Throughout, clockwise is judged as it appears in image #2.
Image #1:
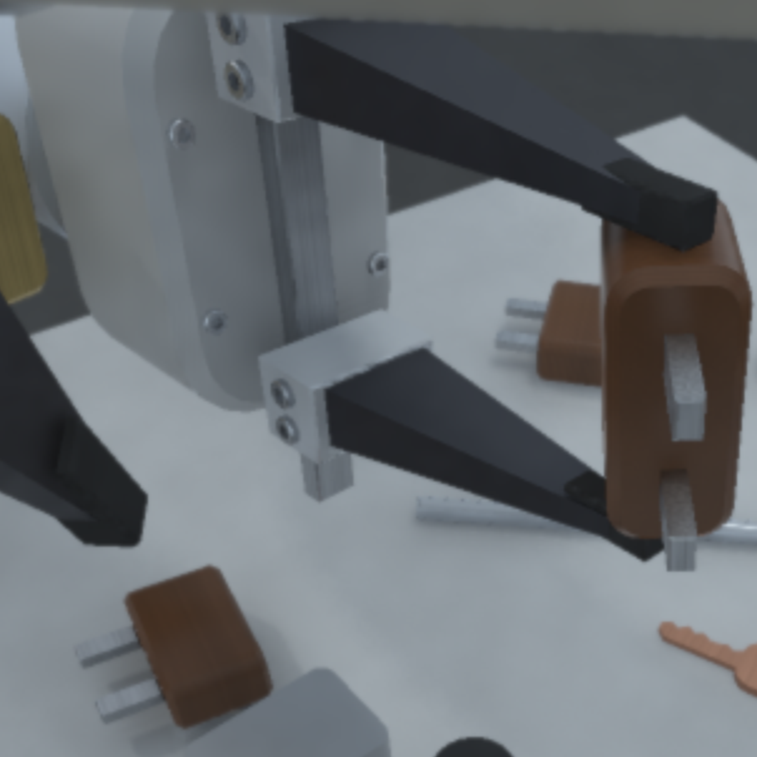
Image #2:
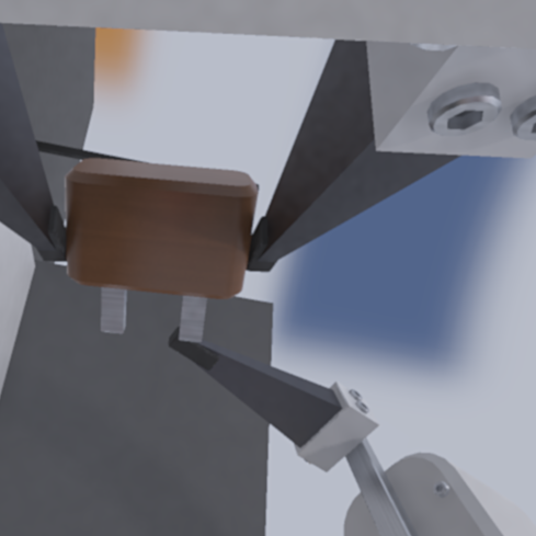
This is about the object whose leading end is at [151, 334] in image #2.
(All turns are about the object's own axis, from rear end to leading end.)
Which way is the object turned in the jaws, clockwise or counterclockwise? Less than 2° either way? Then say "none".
Clockwise
